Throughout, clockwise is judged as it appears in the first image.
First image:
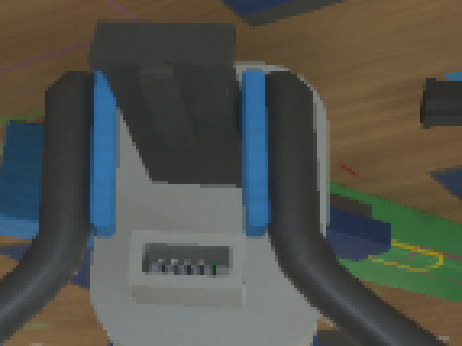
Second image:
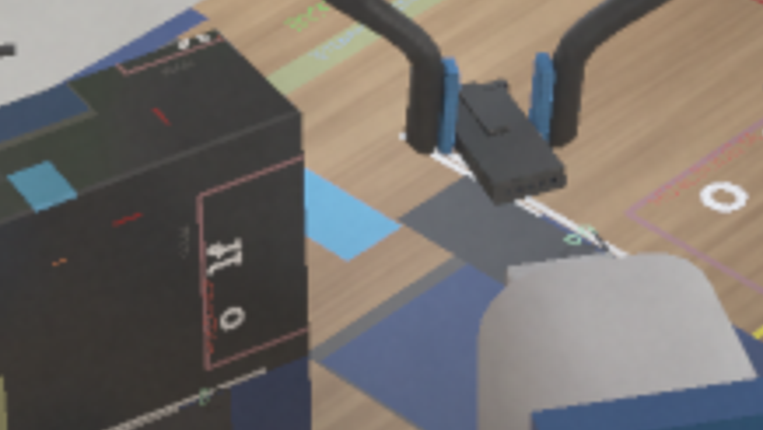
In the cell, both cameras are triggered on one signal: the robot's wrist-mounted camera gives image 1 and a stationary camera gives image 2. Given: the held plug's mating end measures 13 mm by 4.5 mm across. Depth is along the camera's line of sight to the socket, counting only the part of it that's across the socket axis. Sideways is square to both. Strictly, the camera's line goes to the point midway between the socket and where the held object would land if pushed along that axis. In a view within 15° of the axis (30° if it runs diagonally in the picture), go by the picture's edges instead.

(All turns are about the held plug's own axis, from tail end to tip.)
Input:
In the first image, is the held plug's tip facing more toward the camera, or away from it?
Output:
away
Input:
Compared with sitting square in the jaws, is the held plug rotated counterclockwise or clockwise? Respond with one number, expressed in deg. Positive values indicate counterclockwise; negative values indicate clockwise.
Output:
-8
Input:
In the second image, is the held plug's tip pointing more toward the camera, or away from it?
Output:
toward
